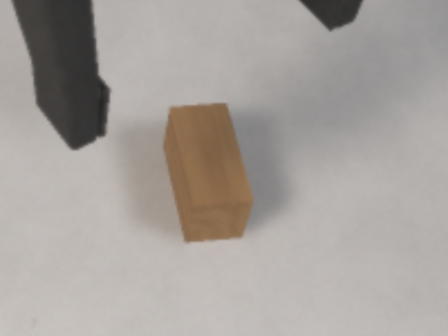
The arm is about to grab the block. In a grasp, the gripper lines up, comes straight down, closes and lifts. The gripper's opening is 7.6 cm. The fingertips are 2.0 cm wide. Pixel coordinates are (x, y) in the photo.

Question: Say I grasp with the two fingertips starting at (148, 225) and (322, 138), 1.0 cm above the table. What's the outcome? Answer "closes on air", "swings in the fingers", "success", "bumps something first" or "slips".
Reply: success
